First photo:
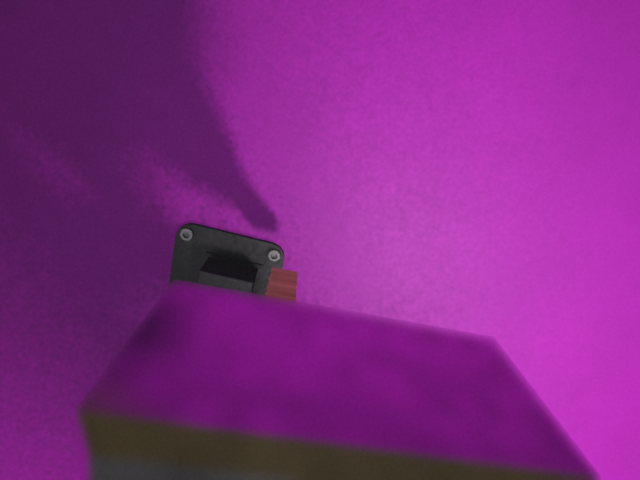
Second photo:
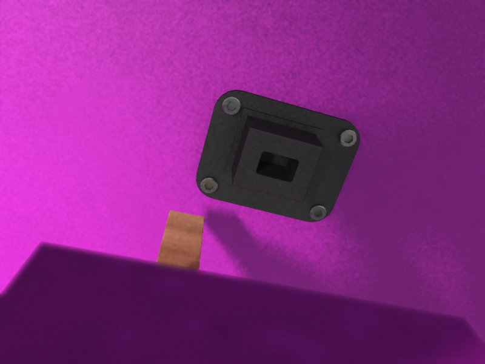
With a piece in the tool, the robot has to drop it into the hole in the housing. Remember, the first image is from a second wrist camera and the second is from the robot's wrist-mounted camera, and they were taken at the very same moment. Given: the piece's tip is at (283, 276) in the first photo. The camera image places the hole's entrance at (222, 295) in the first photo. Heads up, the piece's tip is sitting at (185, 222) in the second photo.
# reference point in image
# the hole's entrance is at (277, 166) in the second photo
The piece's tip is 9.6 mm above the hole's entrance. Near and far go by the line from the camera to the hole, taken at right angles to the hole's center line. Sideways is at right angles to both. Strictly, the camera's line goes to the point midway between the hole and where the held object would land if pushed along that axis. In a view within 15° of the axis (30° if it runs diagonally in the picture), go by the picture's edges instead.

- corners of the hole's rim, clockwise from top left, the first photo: (210, 285), (237, 291), (234, 306), (207, 300)
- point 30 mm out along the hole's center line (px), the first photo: (203, 337)
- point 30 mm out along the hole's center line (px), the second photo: (289, 209)
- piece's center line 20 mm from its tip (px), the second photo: (178, 259)
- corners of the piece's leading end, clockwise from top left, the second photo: (169, 210), (204, 217), (200, 234), (166, 227)
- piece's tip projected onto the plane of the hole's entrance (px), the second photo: (187, 208)
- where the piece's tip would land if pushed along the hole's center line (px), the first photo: (285, 266)
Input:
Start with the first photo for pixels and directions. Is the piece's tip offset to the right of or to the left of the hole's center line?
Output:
right
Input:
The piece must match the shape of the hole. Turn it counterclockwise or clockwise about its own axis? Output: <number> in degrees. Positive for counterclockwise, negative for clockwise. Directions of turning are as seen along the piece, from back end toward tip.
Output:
-3
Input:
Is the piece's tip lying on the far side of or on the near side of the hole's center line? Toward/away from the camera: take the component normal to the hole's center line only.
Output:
near side
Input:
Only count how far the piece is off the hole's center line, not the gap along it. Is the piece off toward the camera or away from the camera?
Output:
toward the camera
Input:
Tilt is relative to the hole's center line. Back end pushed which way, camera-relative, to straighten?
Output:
Away from the camera.
